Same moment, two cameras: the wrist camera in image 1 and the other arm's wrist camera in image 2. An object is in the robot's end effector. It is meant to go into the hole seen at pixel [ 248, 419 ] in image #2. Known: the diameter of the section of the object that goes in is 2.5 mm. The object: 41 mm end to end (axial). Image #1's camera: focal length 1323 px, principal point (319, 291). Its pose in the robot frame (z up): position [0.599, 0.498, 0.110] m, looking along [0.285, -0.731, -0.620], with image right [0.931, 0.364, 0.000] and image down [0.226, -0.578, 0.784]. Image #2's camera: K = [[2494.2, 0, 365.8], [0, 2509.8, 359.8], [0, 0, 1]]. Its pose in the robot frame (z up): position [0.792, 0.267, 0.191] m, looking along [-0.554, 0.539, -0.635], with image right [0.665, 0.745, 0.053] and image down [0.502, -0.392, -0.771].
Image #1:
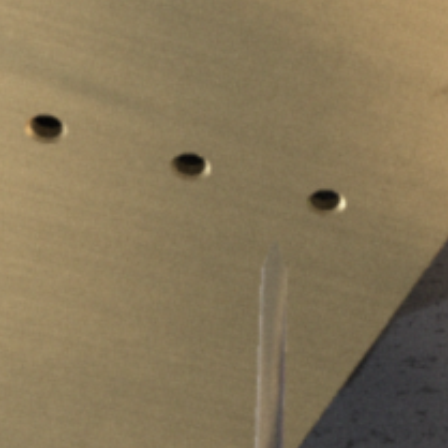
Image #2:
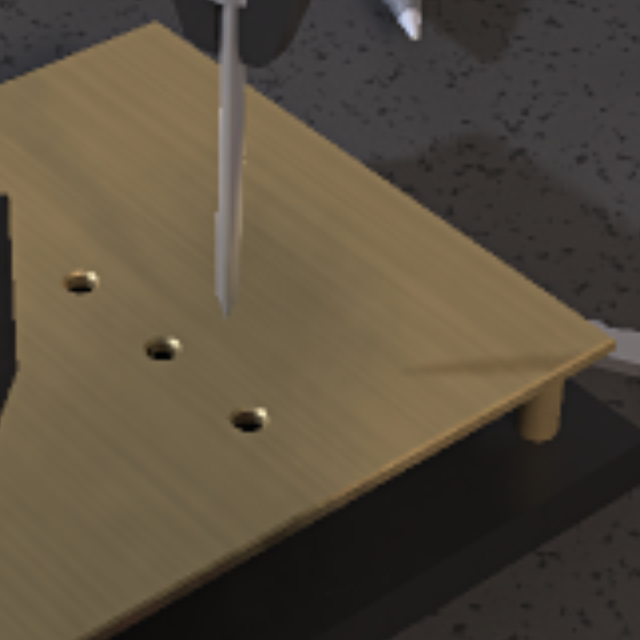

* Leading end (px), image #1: (275, 241)
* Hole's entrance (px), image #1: (325, 202)
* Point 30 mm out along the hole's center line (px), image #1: (326, 441)
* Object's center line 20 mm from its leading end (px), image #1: (270, 407)
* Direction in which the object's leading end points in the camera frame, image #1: [0.00, -0.78, 0.62]
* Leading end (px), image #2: (227, 318)
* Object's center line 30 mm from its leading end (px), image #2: (232, 81)
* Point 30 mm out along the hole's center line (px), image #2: (255, 191)
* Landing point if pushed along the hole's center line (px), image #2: (225, 382)
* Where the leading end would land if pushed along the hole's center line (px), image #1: (276, 176)

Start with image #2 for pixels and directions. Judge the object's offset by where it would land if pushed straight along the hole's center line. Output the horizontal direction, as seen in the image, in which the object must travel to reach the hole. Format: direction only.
right

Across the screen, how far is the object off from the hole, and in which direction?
3 mm to the left

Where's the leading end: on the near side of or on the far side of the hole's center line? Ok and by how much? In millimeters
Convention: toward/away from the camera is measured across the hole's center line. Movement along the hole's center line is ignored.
Far side, 6 mm

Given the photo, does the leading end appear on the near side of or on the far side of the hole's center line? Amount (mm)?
Far side, 6 mm

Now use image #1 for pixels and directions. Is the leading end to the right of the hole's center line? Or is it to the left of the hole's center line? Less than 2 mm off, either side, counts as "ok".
Left

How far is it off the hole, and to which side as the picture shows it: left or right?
5 mm to the left
